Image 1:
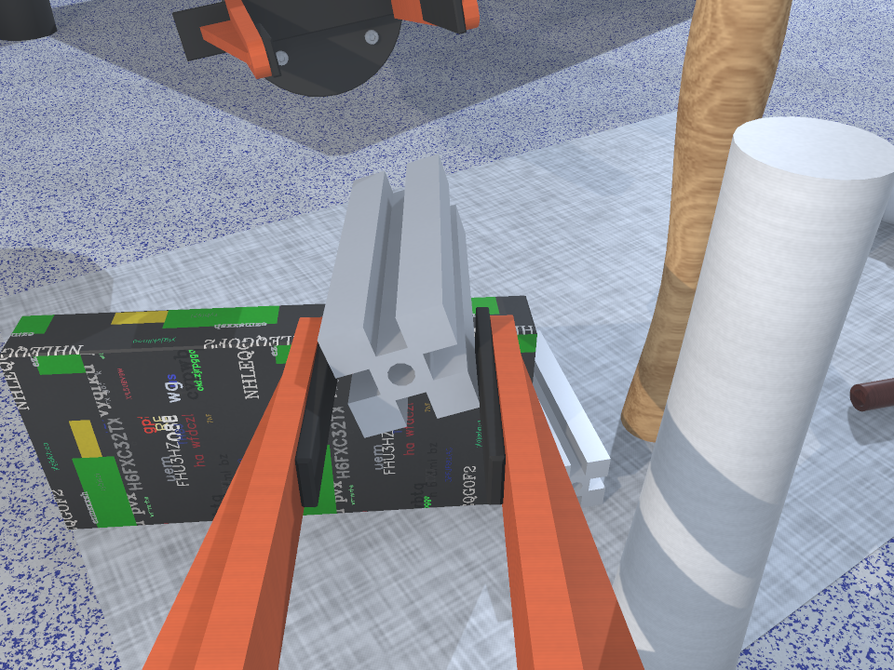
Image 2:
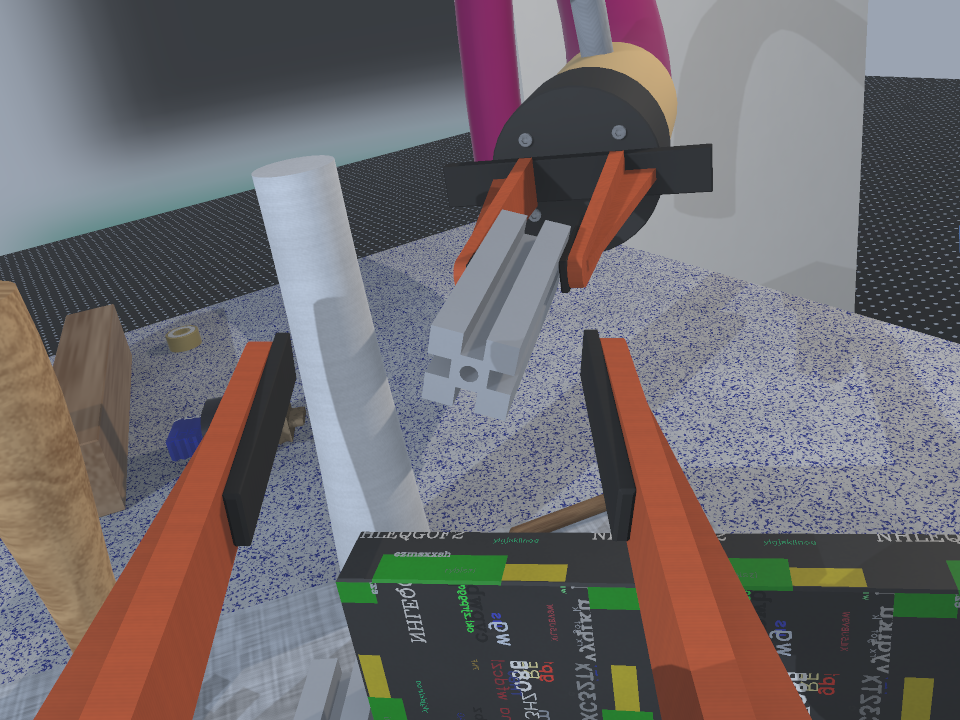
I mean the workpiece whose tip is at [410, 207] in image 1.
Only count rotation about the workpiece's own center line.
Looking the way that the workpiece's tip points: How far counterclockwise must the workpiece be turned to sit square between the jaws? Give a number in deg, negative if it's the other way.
-17.7

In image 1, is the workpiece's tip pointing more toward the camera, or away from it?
Away
